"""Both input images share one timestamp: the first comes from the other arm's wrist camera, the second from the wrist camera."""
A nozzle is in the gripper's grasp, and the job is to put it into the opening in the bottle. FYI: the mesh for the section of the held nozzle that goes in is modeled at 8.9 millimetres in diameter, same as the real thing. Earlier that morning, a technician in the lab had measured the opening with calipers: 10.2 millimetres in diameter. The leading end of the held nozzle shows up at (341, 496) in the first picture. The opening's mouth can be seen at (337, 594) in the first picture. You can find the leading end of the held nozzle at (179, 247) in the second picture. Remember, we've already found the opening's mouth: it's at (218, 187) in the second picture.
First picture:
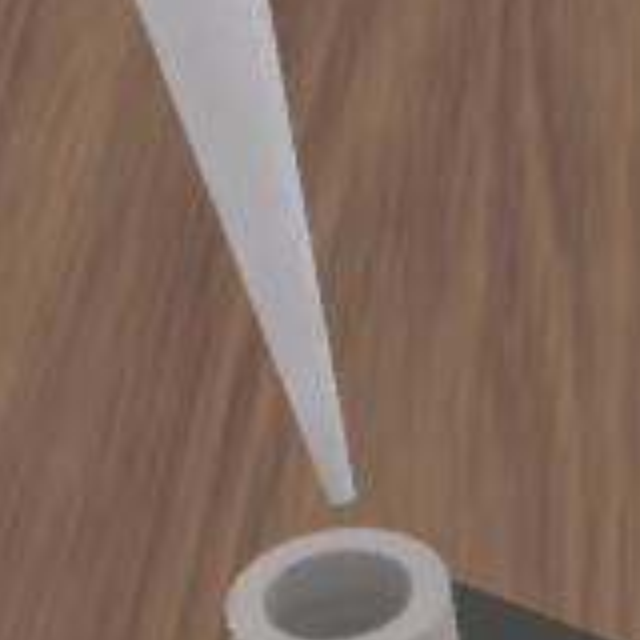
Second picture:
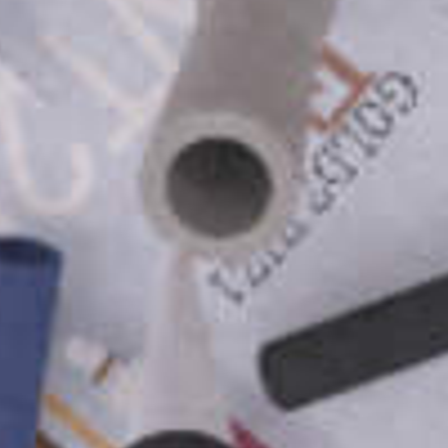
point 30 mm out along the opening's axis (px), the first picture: (269, 194)
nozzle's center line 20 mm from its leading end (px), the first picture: (274, 255)
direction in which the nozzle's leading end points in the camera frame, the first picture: [0.18, 0.66, 0.73]
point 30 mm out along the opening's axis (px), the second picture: (182, 328)
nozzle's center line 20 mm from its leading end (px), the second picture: (179, 331)
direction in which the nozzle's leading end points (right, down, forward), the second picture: [0.00, -0.17, 0.99]
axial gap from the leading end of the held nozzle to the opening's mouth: 4.2 mm
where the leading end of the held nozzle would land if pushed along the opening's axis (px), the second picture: (184, 229)
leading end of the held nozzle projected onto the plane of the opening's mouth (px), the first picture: (349, 547)

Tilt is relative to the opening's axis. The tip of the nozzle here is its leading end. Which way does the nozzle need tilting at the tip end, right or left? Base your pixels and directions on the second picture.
Right

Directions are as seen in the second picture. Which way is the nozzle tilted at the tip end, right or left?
Left

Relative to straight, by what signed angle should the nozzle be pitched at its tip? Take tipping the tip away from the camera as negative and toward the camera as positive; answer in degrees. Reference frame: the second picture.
+5°

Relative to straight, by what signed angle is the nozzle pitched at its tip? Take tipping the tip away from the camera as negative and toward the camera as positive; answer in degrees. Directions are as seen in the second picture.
-5°

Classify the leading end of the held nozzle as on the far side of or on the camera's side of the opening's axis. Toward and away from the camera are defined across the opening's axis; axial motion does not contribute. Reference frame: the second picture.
far side

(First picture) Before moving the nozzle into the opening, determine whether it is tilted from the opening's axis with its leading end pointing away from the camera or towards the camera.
away

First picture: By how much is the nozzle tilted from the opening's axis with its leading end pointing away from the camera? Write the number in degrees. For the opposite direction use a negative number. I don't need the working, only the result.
6
